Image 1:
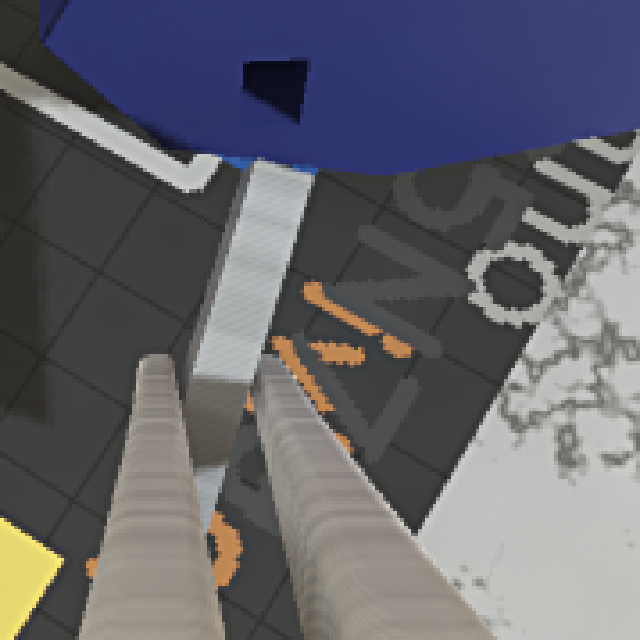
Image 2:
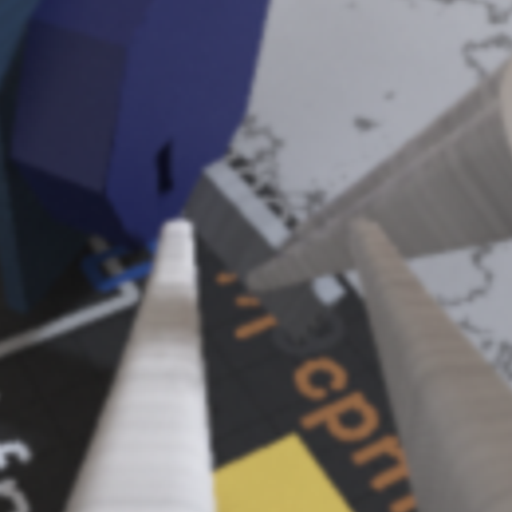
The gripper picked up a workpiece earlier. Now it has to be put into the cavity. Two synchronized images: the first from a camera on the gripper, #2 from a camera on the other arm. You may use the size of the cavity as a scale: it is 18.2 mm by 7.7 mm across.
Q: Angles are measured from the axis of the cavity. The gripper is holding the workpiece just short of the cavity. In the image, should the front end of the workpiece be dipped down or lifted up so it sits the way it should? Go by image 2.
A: down
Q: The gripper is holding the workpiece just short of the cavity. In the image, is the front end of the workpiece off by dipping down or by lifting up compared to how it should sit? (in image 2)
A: up
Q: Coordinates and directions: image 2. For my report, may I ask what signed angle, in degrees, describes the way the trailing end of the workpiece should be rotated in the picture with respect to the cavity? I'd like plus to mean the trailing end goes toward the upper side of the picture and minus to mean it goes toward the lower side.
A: +25.8°
